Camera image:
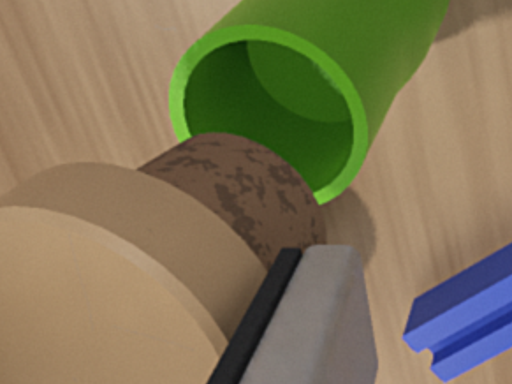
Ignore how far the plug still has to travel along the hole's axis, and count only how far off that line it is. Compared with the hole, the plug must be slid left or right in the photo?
Left

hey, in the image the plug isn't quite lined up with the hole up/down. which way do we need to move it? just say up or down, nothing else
up

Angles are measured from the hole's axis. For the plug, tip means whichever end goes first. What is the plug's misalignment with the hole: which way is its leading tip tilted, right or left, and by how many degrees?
Right, 12 degrees

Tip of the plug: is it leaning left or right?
Right.
